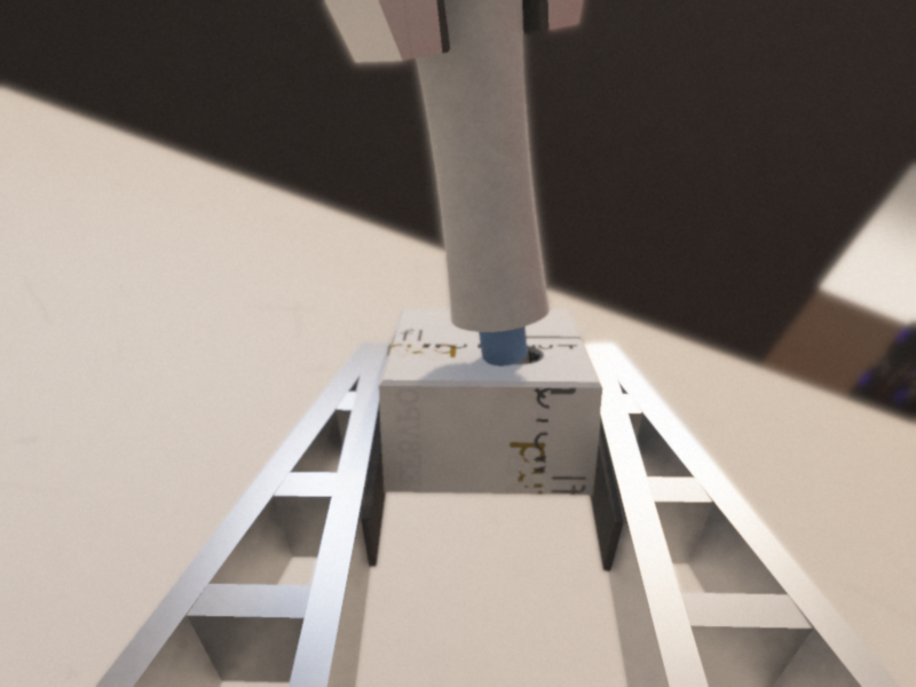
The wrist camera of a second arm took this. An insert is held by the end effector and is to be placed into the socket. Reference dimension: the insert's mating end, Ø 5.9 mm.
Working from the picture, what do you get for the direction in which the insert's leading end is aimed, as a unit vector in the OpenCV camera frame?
[0.14, 0.87, 0.47]

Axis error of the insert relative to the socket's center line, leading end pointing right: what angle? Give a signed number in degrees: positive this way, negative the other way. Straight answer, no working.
7

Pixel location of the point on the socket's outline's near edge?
(518, 364)

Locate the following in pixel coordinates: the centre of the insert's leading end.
(504, 354)

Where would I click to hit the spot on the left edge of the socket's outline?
(492, 353)

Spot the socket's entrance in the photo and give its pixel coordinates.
(518, 354)

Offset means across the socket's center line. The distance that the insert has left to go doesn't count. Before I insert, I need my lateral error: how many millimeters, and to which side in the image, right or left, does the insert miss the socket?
1.7 mm, left

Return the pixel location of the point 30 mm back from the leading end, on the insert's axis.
(476, 110)

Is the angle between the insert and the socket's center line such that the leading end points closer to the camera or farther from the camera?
Farther

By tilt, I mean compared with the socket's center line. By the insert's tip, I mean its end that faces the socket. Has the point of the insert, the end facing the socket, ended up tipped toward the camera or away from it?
Away from it

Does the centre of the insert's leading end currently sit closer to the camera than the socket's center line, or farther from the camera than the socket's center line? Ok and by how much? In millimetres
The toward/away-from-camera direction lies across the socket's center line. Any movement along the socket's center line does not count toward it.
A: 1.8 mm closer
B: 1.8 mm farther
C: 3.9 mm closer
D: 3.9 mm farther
A

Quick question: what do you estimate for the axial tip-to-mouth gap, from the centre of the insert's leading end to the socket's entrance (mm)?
0.6 mm

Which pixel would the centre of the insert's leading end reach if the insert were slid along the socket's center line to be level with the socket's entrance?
(504, 359)

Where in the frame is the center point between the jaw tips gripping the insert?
(469, 43)

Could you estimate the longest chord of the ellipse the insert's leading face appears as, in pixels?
46 px

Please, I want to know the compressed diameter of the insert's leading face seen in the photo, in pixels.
23 px

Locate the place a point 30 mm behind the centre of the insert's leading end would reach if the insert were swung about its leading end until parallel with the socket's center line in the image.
(512, 105)
